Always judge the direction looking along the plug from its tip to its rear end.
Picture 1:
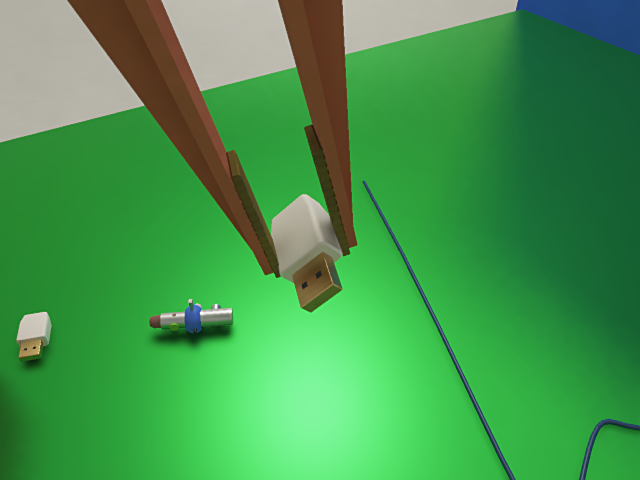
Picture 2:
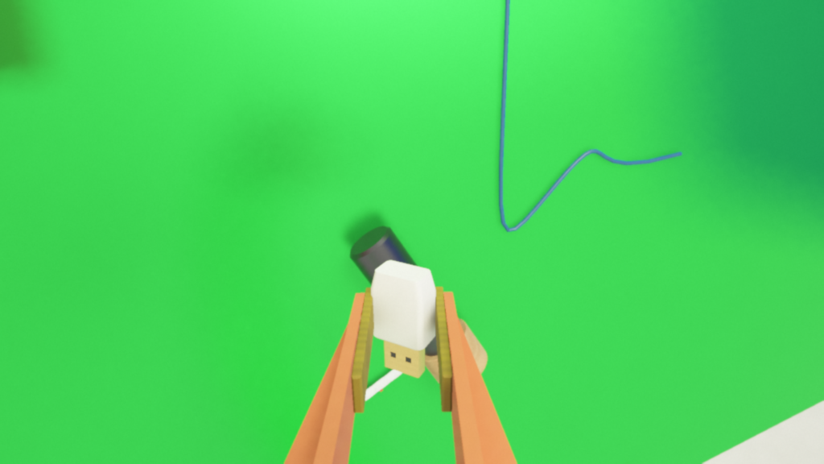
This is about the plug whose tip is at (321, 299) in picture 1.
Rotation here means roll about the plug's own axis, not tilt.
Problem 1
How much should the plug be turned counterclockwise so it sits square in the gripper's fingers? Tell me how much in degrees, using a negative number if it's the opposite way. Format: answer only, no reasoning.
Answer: -29
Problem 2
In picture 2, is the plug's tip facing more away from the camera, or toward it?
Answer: away
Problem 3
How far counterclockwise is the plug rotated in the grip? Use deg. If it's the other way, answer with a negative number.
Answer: +29
